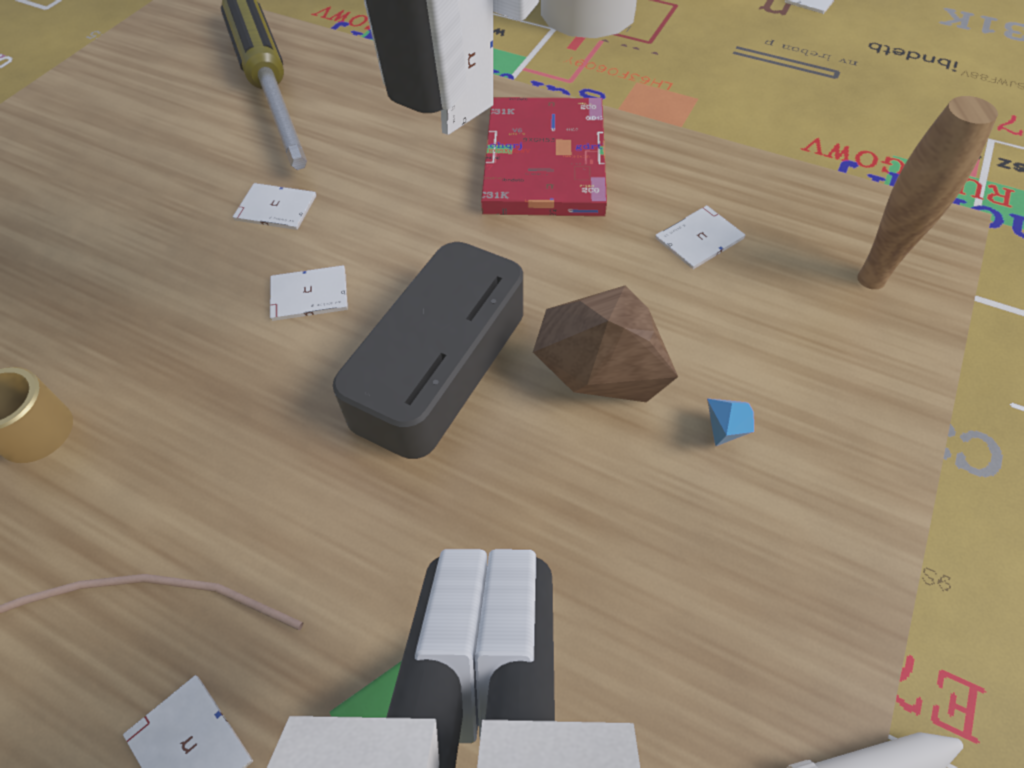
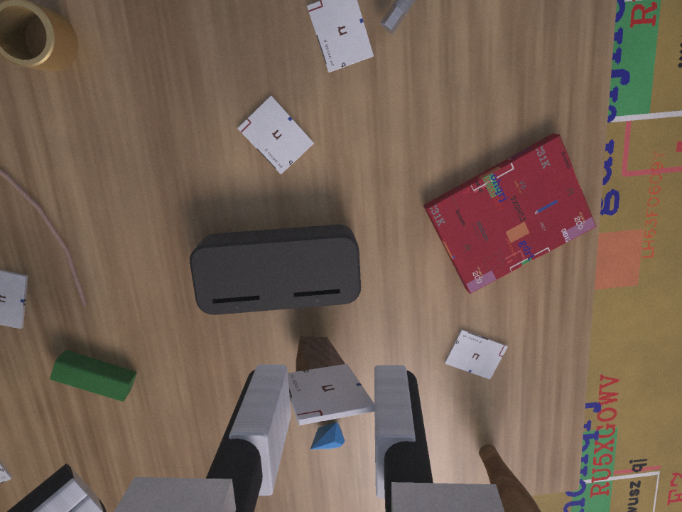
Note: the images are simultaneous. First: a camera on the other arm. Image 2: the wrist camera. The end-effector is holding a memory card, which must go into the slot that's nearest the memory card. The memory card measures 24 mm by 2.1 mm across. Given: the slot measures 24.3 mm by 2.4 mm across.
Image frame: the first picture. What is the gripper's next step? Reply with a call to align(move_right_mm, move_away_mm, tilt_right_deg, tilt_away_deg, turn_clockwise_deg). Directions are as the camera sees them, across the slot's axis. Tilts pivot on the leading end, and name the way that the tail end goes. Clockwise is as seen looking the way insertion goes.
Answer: align(1.1, 1.5, -2, -12, -2)
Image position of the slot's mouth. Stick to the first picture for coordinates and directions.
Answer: [484, 298]
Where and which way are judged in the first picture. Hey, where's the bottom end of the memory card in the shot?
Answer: [468, 119]
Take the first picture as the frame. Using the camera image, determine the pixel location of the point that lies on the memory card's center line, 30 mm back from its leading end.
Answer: [465, 3]
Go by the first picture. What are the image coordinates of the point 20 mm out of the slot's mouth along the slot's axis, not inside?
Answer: [481, 260]
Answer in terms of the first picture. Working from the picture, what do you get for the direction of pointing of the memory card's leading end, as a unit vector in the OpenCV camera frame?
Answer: [-0.01, 0.72, 0.69]
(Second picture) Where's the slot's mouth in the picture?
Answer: [316, 293]
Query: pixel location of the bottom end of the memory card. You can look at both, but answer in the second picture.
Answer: [315, 371]
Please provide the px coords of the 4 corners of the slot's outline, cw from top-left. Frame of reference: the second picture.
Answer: [293, 292], [339, 289], [340, 293], [293, 297]
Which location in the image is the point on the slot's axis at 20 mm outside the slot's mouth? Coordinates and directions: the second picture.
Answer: [317, 307]
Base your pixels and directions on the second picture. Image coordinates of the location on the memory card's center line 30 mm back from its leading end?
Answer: [336, 412]
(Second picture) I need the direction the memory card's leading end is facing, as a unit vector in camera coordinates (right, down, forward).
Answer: [-0.26, -0.19, 0.95]
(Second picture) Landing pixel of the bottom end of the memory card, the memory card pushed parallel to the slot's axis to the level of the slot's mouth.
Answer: [313, 293]
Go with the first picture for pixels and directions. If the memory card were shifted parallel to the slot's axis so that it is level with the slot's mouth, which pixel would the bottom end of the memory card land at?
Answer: [481, 301]
